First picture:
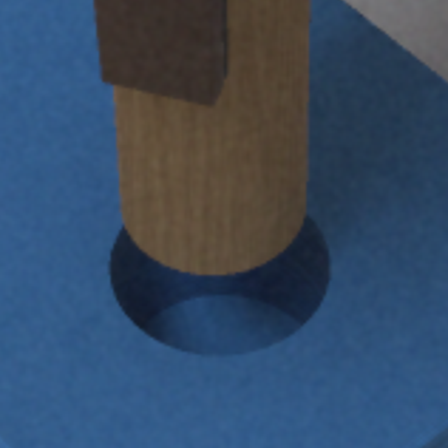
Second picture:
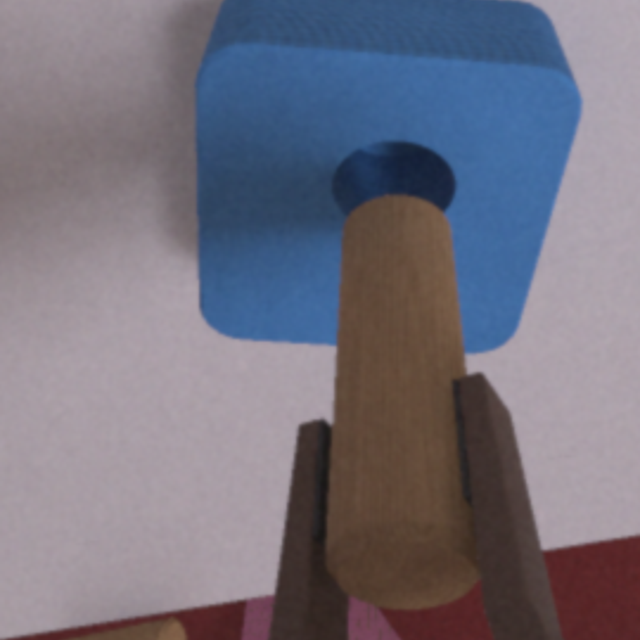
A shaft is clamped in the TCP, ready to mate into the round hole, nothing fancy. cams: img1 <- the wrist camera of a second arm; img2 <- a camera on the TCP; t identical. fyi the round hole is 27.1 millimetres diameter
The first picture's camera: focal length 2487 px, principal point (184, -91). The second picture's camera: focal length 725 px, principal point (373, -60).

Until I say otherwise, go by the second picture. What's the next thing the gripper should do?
It's lined up and straight, so push it straight in.
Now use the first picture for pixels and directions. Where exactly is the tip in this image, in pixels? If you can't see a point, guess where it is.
(213, 210)
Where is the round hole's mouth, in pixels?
(219, 265)
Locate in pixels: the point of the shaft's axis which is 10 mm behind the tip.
(212, 155)
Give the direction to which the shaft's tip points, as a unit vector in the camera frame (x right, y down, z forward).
[0.02, 0.73, 0.69]
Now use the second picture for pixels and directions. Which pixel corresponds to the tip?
(396, 228)
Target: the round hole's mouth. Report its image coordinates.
(393, 188)
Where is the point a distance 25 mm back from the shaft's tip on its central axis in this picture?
(399, 344)
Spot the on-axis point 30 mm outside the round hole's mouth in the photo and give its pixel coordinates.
(398, 314)
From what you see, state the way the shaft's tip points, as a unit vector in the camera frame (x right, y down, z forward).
[0.00, -0.46, 0.89]
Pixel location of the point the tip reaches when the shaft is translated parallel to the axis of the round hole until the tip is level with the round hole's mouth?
(395, 190)
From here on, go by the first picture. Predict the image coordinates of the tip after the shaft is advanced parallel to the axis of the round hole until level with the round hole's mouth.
(214, 263)
